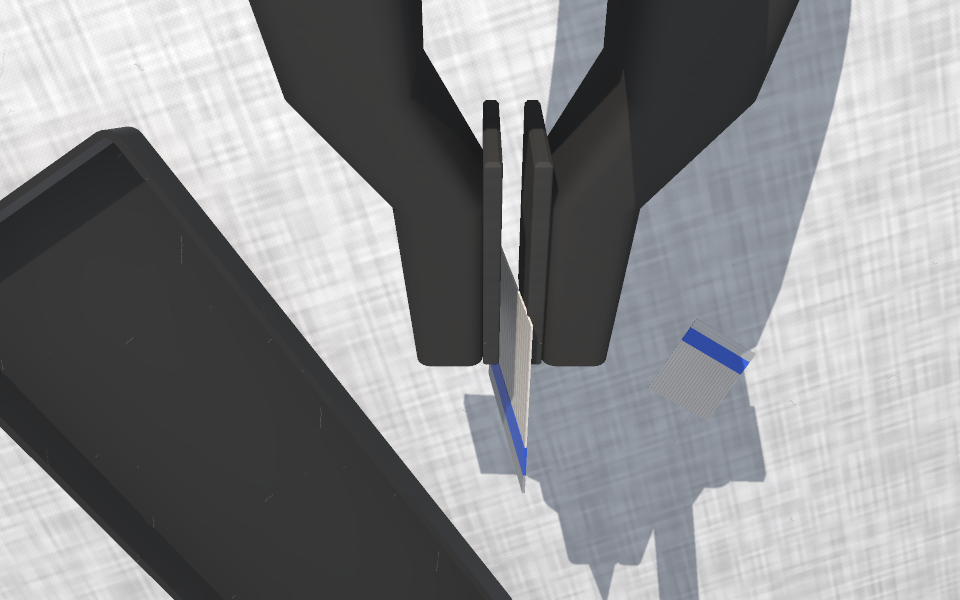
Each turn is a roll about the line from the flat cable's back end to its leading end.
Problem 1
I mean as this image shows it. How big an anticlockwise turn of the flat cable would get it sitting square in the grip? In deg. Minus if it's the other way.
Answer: -10
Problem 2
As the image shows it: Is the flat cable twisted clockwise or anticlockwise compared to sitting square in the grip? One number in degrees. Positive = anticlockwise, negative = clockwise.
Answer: +10
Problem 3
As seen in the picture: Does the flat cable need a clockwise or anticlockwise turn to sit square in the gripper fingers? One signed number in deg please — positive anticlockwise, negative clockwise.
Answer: -10
